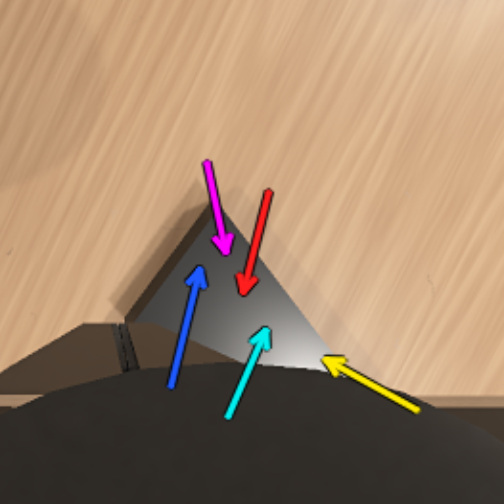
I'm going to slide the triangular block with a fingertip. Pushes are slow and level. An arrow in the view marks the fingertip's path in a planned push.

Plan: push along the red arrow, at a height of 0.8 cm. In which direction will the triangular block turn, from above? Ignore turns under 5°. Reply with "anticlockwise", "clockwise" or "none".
anticlockwise
